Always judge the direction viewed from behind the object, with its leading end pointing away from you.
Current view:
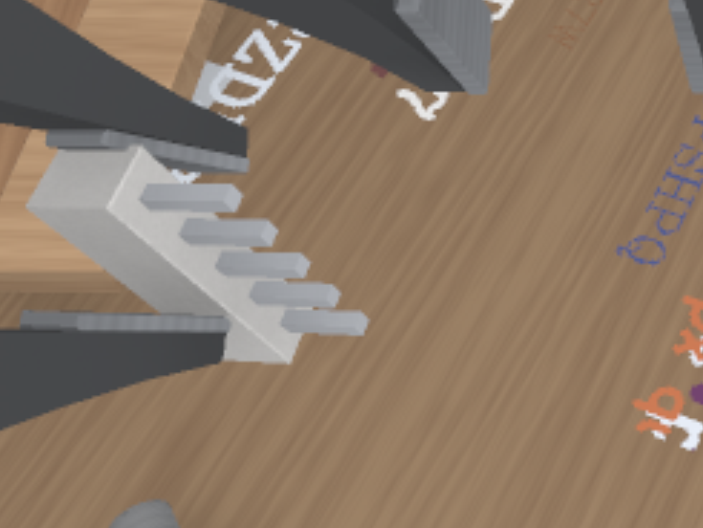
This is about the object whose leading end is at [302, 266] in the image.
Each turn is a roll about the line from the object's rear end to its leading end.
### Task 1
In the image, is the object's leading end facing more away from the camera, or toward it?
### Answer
toward

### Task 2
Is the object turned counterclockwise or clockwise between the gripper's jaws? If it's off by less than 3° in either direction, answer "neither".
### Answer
counterclockwise
